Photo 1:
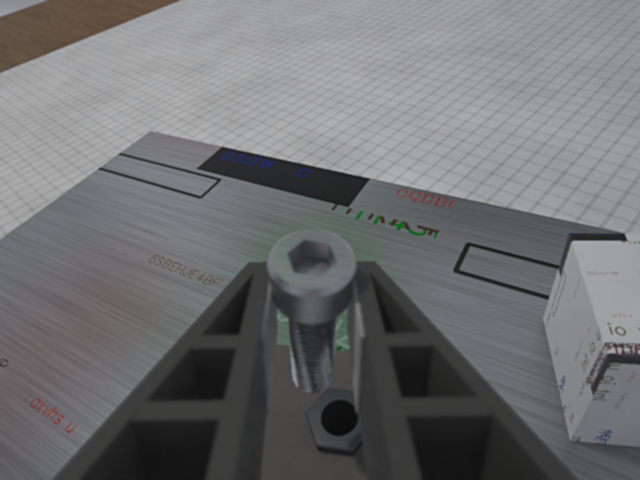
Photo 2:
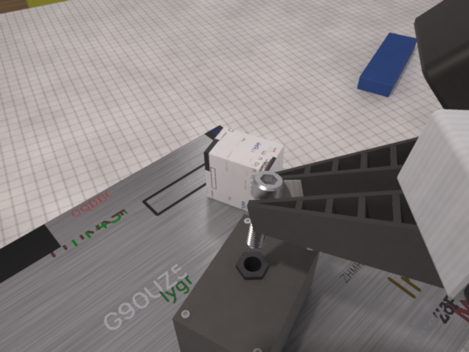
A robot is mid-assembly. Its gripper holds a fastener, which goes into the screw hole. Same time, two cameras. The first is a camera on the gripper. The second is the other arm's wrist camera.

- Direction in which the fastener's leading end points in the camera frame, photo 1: [-0.01, 0.67, 0.74]
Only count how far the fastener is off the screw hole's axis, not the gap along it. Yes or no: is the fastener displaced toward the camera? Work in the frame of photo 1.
Yes
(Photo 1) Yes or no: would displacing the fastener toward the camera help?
No
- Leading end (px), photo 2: [255, 243]
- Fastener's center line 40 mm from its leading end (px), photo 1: [311, 276]
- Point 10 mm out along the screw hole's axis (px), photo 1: [335, 400]
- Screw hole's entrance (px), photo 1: [339, 417]
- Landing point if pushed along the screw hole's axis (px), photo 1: [327, 424]
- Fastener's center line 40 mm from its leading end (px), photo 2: [267, 187]
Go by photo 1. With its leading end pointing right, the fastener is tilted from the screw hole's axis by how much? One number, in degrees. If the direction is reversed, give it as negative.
-7.3
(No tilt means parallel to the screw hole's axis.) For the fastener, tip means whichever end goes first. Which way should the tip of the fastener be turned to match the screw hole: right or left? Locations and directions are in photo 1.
Right
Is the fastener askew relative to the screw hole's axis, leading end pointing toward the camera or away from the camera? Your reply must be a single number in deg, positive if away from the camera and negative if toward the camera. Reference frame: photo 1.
+6.6
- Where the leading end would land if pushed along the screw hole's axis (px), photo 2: [254, 269]
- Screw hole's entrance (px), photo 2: [252, 264]
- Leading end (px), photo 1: [312, 375]
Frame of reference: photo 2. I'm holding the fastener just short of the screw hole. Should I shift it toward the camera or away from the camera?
I should shift it away from the camera.
